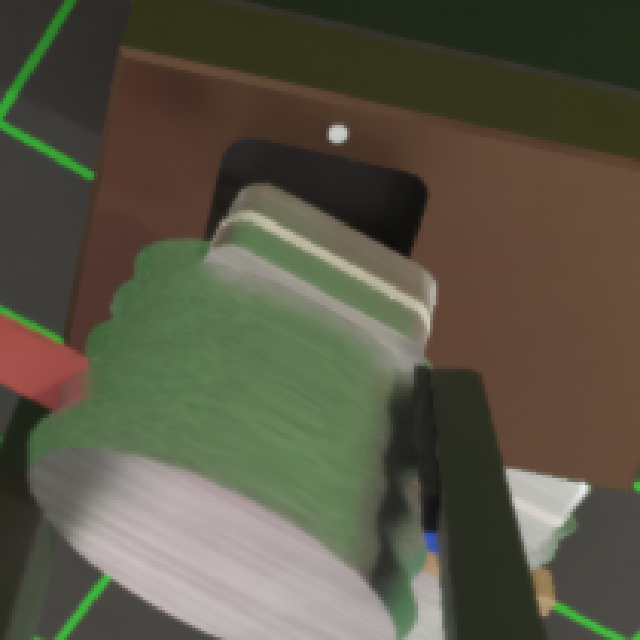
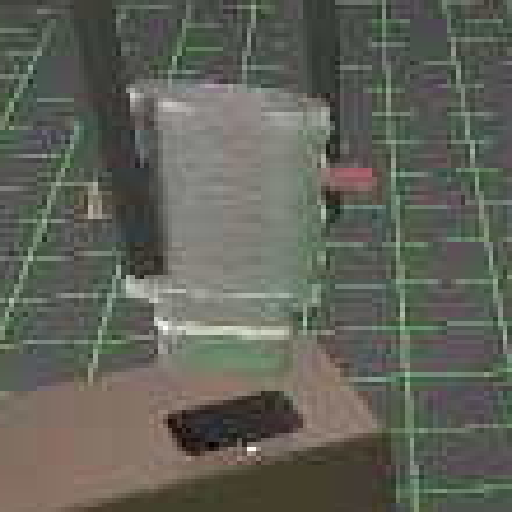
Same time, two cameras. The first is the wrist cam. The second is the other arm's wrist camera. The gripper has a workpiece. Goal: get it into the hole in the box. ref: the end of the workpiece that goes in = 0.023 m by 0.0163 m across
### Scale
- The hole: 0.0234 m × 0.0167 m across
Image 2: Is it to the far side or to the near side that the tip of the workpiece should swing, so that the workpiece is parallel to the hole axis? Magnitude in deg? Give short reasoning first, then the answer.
If it were straight, the workpiece would be seen about 62° from end-on
It's seen about 64° from end-on
Its rear end leans 64 - 62 = 2° to the far side, so its tip points to the near side
Answer: Far side, 2°
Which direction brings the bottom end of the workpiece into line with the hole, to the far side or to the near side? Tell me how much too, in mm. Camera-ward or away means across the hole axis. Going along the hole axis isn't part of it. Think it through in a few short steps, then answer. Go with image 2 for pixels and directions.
Image 2: tip at (223, 356), hole at (234, 421)
Image 1: tip at (314, 282), hole at (314, 219)
Let g be the gap along the axis, d the offset away from image 2's camera, and s the offset to the right in image 2
s ≈ -0.2 mm
In image 2 it looks 11.7 mm out along the axis: 0.86 g + 0.5 d = 11.7
In image 1 it looks 6.5 mm out along the axis: 0.47 g + 0.81 d - 0.35 s = 6.5
Solving: g = 13.6 mm, d = 0.1 mm
Answer: Near side, 0.1 mm
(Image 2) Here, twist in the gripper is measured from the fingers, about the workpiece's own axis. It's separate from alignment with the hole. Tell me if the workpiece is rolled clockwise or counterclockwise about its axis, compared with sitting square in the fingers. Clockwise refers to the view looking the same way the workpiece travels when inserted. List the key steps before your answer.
Across its tip, its midline runs from (160, 353) to (284, 358)
Square in the fingers, that would run from (167, 366) to (276, 347)
So it's rolled about 26° clockwise
Answer: Clockwise
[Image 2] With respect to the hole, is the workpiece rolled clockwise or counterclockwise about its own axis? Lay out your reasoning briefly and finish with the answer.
Across its tip, its midline runs from (160, 353) to (284, 358)
Matched to the hole, that would run from (162, 360) to (282, 352)
So it's rolled about 14° clockwise
Answer: Clockwise
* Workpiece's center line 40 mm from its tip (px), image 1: (230, 514)
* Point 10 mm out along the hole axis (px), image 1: (313, 264)
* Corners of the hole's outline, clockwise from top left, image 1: (228, 132), (434, 177), (396, 302), (198, 261)
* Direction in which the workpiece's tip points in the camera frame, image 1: [0.14, -0.40, 0.91]
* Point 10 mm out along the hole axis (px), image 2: (227, 374)
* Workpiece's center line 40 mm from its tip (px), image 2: (227, 132)
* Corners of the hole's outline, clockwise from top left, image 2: (160, 414), (280, 387), (309, 428), (184, 458)
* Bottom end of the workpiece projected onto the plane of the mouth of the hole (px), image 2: (233, 421)
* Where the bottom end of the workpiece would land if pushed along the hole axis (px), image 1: (316, 220)
